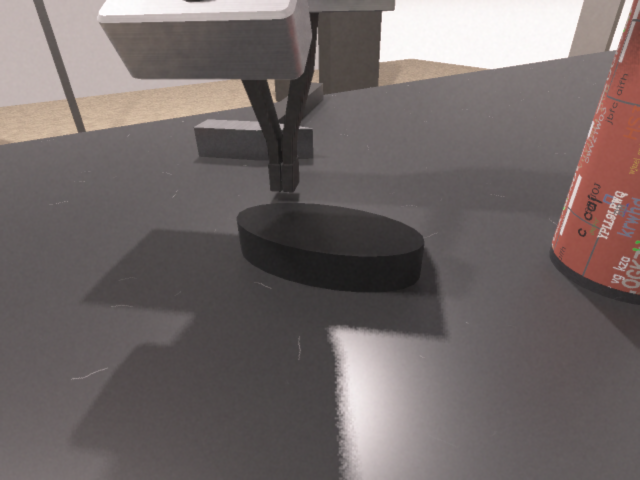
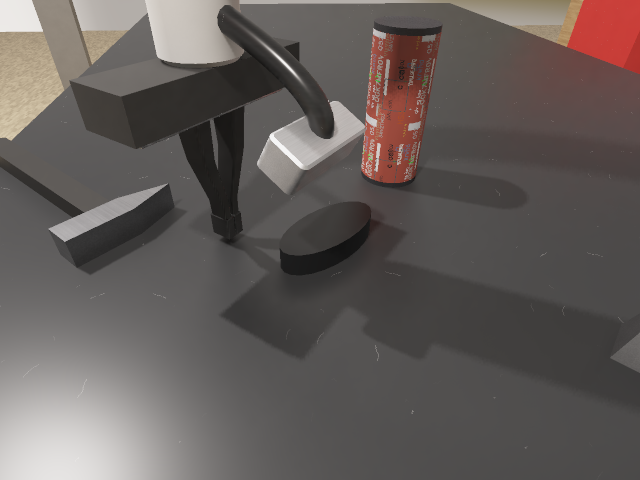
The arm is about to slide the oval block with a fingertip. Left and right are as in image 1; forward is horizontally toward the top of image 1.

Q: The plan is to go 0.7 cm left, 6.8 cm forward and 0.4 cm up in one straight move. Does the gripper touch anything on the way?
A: Yes
